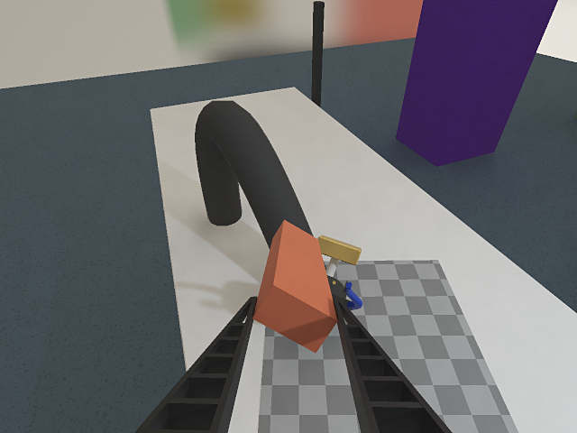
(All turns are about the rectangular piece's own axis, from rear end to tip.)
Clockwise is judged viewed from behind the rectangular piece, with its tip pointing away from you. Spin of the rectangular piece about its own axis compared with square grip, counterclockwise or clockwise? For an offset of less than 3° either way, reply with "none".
Clockwise

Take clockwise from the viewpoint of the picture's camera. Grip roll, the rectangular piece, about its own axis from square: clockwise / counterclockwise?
Clockwise
